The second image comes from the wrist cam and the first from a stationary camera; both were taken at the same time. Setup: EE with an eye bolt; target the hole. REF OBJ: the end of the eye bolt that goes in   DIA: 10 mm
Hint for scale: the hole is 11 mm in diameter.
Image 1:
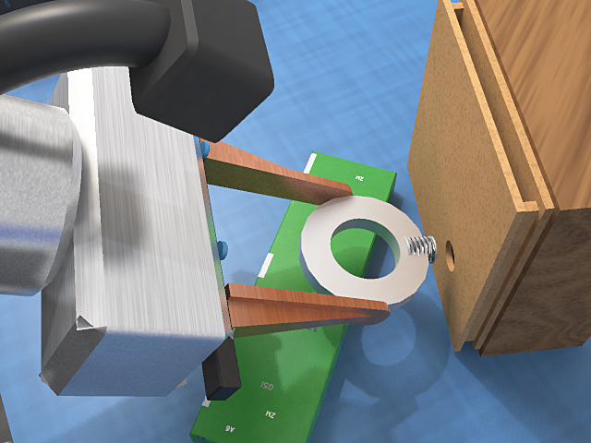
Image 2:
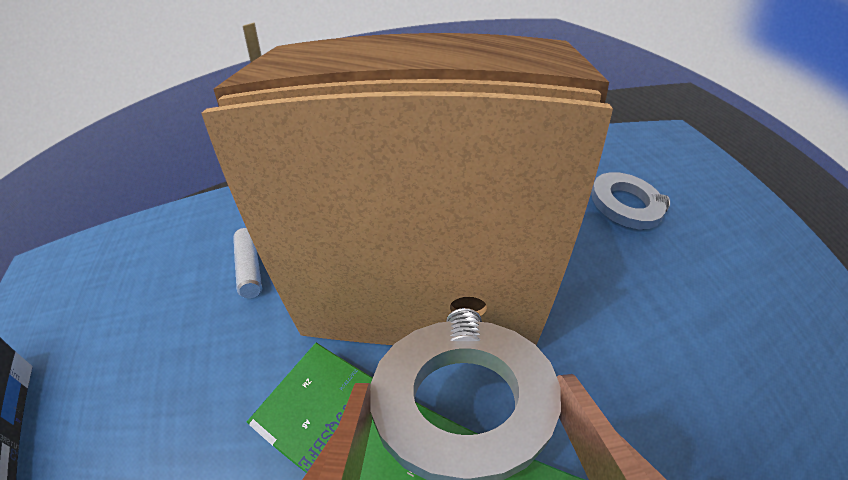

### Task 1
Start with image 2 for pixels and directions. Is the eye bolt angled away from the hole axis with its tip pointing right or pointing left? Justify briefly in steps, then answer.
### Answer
Tip at [463, 319]
30 mm back along its center line: [466, 414]
If it were straight, that would be at [459, 423]
The difference has a component of 6.4 px right
At about 4.4 px/mm, that's 6.4 / 4.4 = 1.5 mm
Its tail end leans asin(1.5 / 30) = 3° that way, so its tip points left
Answer: left
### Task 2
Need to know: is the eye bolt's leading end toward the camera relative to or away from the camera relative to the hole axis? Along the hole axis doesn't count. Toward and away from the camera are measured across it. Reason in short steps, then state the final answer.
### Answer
Image 2: tip at [463, 319], hole at [468, 307]
Image 1: tip at [431, 249], hole at [449, 255]
Let g be the gap along the axis, d the offset away from image 2's camera, and s the offset to the right in image 2
s ≈ -1.2 mm
In image 2 it looks 3.4 mm out along the axis: 0.81 g + 0.58 d = 3.4
In image 1 it looks -2.8 mm across the axis (down is positive): 0.52 d + 0.85 s = -2.8
Solving: g = 6.6 mm, d = -3.4 mm
Answer: toward
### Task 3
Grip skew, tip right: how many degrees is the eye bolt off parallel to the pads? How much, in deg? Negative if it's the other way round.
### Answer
3
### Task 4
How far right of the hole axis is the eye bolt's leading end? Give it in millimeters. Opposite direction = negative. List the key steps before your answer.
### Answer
Tip at [463, 319], hole at [468, 307]
Gap along the axis ≈ 6.6 mm
Pushed straight in, it lands at [464, 301]
Its miss has a component of 4.0 px left
Scale that way ≈ 3.43 px/mm
Offset = 4.0 / 3.43 = 1.2 mm
Answer: -1.2
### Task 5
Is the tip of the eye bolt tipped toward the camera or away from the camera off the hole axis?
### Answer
away
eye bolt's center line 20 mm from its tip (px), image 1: [376, 252]
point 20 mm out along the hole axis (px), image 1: [392, 261]
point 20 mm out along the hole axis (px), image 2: [466, 368]
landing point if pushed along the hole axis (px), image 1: [450, 247]
